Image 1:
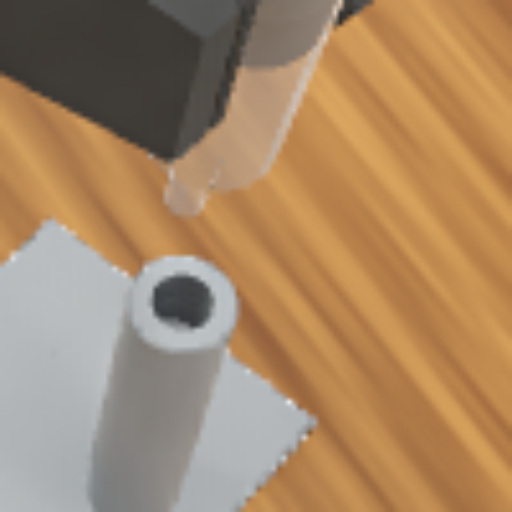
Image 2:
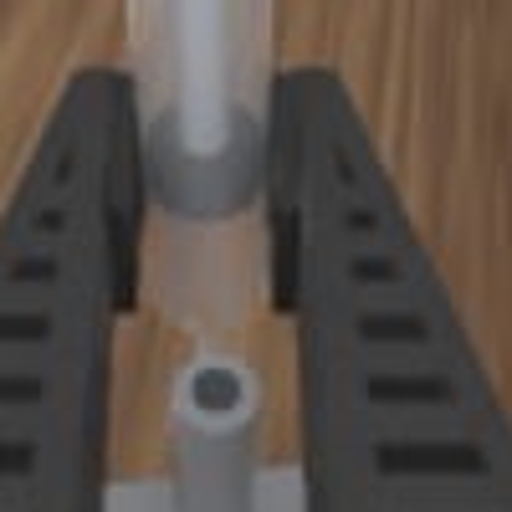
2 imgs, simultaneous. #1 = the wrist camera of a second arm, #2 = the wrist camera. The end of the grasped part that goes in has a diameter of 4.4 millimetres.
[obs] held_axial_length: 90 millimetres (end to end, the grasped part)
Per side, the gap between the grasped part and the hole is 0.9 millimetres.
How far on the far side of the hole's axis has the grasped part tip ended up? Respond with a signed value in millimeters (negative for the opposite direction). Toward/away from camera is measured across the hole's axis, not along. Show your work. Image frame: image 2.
Image 2: tip at (211, 351), hole at (216, 390)
Image 1: tip at (183, 200), hole at (183, 302)
Let g be the gap along the axis, d the offset away from image 2's camera, and s the offset to the right in image 2
s ≈ -0.6 mm
In image 2 it looks 4.1 mm out along the axis: 0.51 g + 0.86 d = 4.1
In image 1 it looks 8.8 mm out along the axis: 0.52 g - 0.45 d - 0.72 s = 8.8
Solving: g = 13.4 mm, d = -3.2 mm
Answer: -3.2
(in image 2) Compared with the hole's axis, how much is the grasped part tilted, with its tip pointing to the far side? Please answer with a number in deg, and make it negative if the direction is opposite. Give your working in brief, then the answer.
If it were straight, the grasped part would be seen about 33° from end-on
It's seen about 36° from end-on
Its top leans 36 - 33 = 3° to the far side, so its tip points to the near side
Answer: -3
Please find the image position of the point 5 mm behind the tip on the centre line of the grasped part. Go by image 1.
(194, 170)
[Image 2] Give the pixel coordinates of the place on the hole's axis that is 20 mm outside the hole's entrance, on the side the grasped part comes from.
(217, 293)
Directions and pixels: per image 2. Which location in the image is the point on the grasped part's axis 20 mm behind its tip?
(207, 235)
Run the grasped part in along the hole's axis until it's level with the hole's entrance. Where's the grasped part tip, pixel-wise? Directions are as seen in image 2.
(211, 413)
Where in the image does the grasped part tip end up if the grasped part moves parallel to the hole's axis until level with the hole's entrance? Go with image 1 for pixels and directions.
(164, 277)
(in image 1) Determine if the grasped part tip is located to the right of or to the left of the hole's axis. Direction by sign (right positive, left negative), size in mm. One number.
-2.4
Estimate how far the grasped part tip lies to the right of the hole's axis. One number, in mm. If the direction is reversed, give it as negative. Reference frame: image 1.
-2.4
